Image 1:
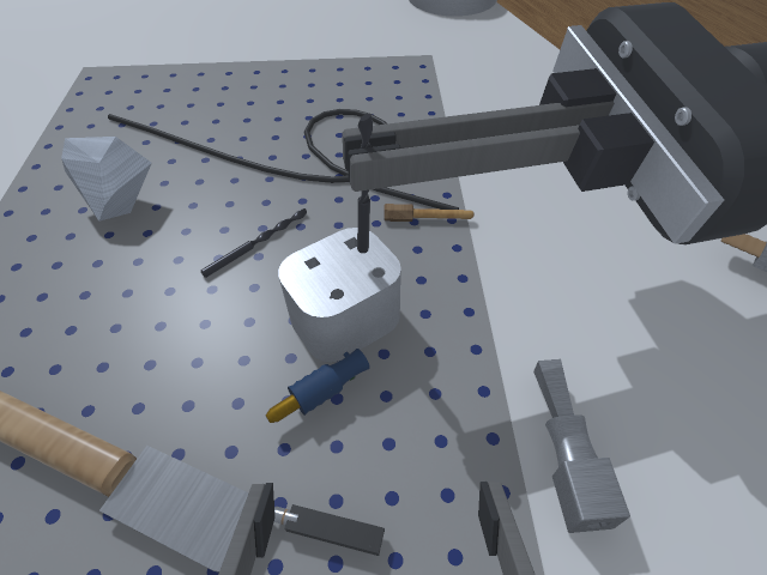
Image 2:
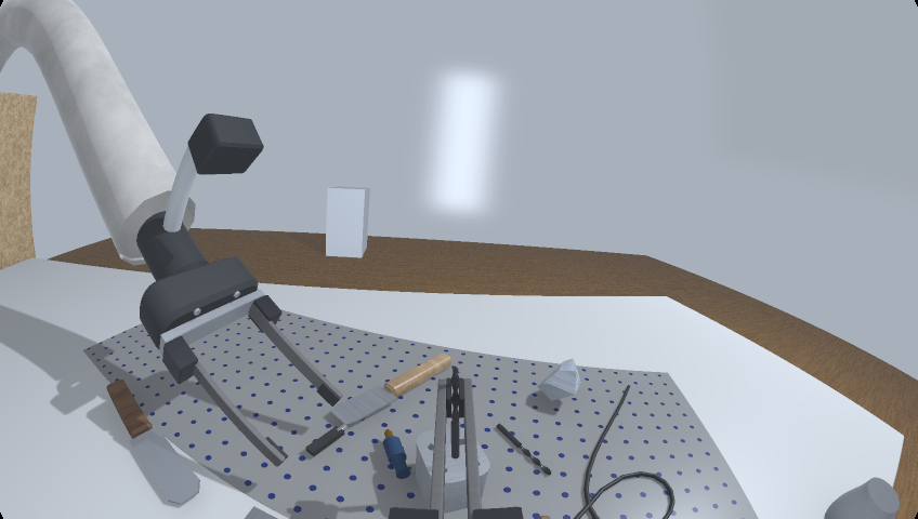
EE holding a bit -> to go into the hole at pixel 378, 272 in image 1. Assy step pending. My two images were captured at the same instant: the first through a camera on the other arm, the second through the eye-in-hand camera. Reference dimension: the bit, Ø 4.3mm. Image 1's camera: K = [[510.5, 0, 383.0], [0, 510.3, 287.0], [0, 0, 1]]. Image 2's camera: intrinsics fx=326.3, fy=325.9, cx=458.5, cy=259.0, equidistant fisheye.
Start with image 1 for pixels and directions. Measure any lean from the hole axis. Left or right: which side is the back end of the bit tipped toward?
Right
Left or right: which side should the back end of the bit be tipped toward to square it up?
Left
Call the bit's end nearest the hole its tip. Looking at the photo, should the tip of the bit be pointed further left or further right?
It should be pointed further right.
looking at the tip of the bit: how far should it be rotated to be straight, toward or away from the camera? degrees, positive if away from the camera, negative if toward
-5°
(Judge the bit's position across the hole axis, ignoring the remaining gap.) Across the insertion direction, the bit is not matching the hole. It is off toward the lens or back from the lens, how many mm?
Back from the lens, 5.2 mm.
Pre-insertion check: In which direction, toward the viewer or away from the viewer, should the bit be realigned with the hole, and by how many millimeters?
Toward the viewer, 5.2 mm
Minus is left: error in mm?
-5.4 mm
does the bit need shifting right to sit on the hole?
yes
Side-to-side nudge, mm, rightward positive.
5.4 mm
